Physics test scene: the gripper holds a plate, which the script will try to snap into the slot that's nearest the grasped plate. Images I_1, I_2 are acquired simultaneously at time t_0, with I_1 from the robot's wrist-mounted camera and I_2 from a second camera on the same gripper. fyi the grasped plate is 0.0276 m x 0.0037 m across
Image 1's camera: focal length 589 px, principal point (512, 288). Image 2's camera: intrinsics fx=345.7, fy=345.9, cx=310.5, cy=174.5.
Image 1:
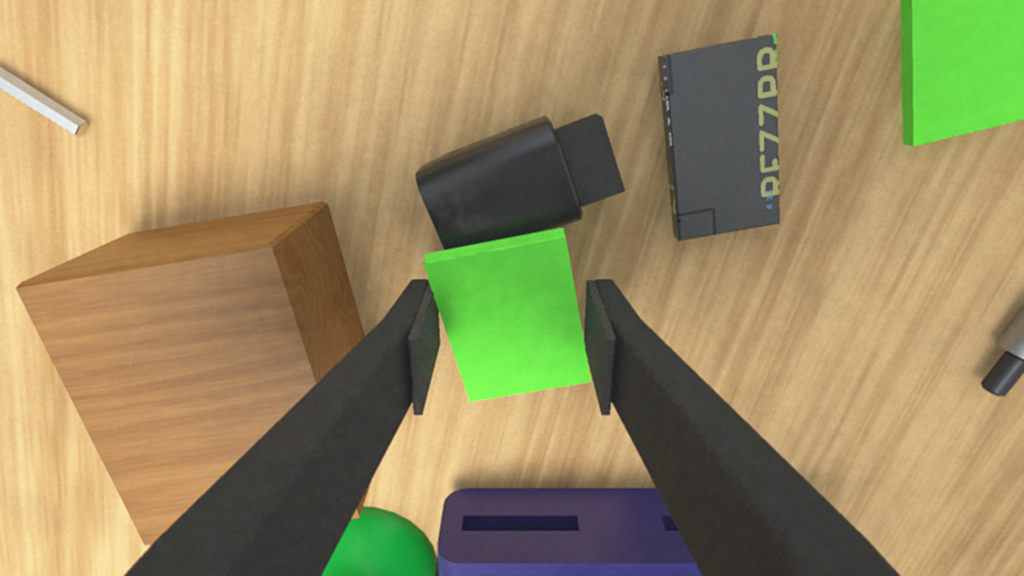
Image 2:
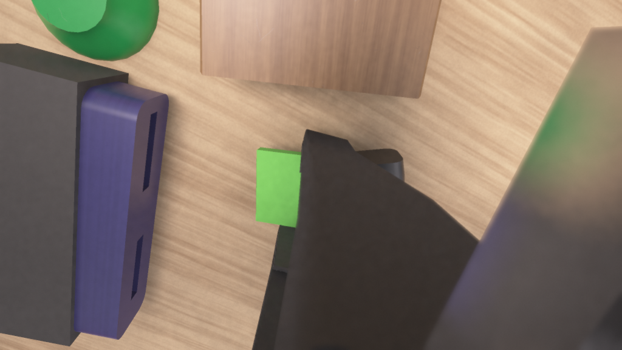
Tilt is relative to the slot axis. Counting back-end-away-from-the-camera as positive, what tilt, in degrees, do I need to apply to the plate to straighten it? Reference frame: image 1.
13 degrees

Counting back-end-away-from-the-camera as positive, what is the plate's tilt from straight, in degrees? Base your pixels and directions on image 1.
-13 degrees

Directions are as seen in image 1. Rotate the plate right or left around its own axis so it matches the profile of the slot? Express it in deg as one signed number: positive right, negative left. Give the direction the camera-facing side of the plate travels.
0

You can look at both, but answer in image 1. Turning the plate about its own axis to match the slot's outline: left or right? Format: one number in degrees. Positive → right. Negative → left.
0

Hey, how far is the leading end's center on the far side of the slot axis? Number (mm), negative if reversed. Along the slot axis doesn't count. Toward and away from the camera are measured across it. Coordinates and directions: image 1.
0

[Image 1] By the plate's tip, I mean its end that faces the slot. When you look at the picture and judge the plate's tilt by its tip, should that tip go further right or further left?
The tip should go further left.

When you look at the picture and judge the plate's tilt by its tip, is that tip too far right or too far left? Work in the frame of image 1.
The tip is too far right.

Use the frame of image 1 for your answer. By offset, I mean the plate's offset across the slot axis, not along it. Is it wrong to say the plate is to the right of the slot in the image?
No

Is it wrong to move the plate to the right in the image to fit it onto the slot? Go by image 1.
Yes
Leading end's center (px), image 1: (529, 386)
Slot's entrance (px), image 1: (520, 523)
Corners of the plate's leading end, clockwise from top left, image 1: (470, 391), (589, 371), (591, 382), (470, 402)
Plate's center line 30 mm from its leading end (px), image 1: (501, 277)
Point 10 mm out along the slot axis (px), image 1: (520, 490)
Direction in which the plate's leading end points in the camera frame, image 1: [0.20, 0.81, 0.54]
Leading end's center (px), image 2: (257, 184)
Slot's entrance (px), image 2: (149, 152)
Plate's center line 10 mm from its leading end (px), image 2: (284, 188)
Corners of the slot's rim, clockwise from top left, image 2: (150, 114), (157, 111), (148, 186), (142, 192)
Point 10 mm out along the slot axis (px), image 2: (178, 159)
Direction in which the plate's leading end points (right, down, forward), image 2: [-0.98, -0.13, 0.18]
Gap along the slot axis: 39 mm
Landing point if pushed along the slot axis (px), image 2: (149, 157)
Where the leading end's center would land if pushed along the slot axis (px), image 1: (528, 523)
